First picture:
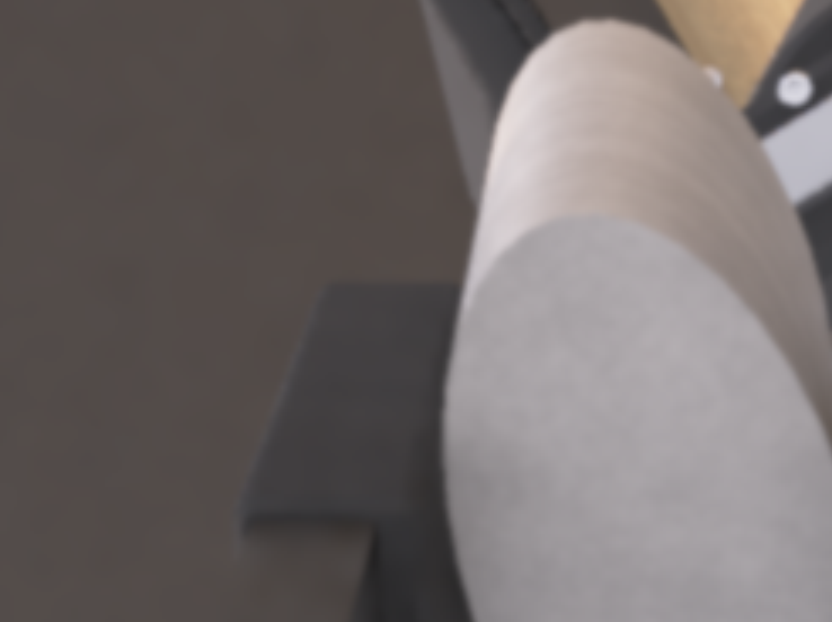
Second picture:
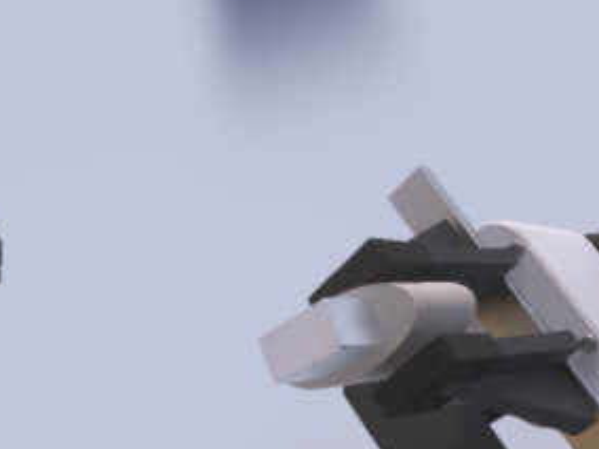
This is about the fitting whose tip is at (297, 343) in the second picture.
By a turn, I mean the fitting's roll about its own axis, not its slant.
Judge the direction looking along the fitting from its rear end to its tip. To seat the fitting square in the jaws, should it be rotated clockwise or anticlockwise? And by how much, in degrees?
14° clockwise
